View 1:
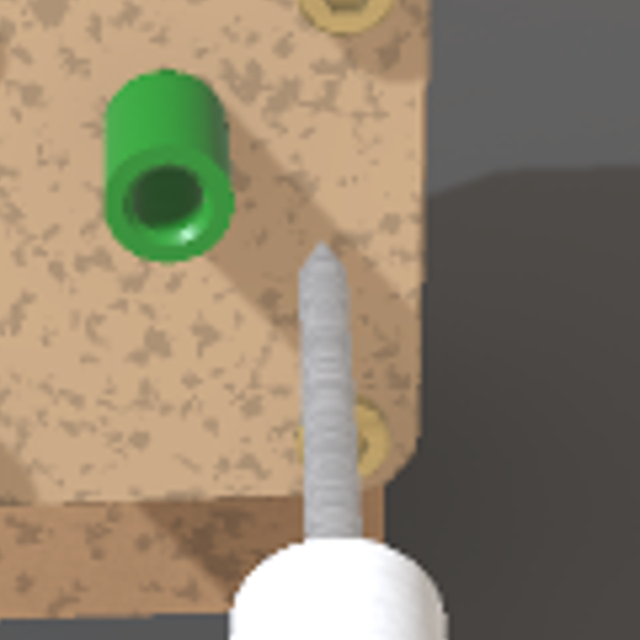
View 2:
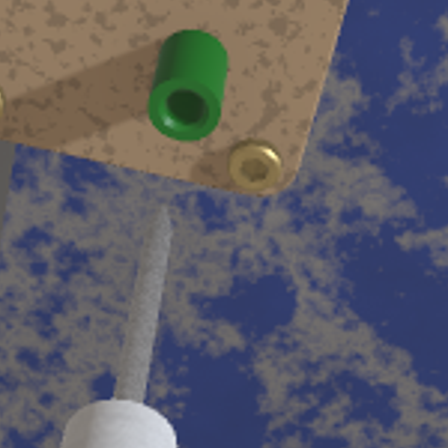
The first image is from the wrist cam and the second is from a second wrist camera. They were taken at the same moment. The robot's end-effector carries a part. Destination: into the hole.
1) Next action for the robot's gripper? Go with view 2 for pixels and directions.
Swing the part's back end 3° away from the camera, pivoting on its tip. Move the part 9.1 mm toward the camera. Then guide it straight in.
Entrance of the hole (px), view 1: [168, 204]
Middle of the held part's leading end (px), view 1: [321, 244]
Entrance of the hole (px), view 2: [184, 110]
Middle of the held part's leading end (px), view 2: [163, 206]
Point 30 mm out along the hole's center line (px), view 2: [152, 276]
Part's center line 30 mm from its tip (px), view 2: [132, 376]
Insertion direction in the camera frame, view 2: [0.02, -0.63, 0.78]
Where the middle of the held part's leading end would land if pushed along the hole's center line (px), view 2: [169, 176]
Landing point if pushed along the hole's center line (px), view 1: [315, 199]
